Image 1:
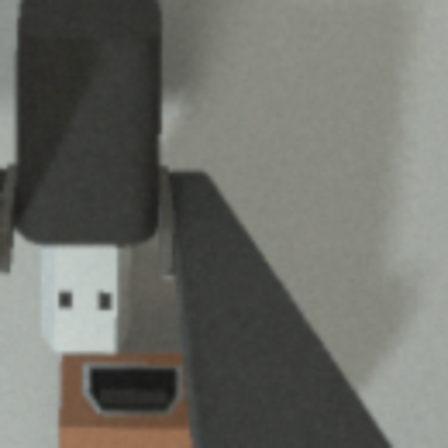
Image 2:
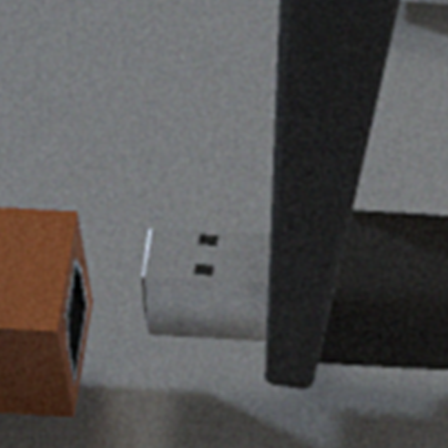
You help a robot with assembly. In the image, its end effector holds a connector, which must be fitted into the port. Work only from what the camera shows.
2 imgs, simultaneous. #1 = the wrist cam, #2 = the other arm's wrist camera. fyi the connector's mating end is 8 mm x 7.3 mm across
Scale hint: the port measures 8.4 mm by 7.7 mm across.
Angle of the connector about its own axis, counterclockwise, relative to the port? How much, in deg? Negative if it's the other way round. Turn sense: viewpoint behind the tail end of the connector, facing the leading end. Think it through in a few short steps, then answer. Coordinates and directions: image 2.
Across its leading end, its midline runs from (143, 310) to (153, 243)
Matched to the port, that would run from (143, 310) to (153, 243)
So it's rolled about 0°
=> 0
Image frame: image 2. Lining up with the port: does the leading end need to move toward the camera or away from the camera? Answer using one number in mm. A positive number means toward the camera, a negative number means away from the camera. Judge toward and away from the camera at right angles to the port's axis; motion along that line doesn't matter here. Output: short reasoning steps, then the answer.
Image 2: leading end at (148, 276), port at (75, 315)
Image 1: leading end at (85, 333), port at (133, 389)
Let g be the gap along the axis, d the offset away from image 2's camera, and s the offset downward in image 2
s ≈ -4.0 mm
In image 2 it looks 6.7 mm out along the axis: 0.98 g + 0.17 d = 6.7
In image 1 it looks -4.6 mm across the axis (right is positive): -0.64 d + 0.77 s = -4.6
Solving: g = 6.4 mm, d = 2.4 mm
=> 2.4
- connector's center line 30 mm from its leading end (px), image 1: (89, 34)
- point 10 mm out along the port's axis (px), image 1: (135, 297)
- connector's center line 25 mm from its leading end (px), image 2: (413, 291)
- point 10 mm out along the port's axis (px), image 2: (181, 321)
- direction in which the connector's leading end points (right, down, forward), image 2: [-1.00, -0.06, 0.04]
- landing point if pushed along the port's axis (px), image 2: (81, 273)
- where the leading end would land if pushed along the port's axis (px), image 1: (84, 391)
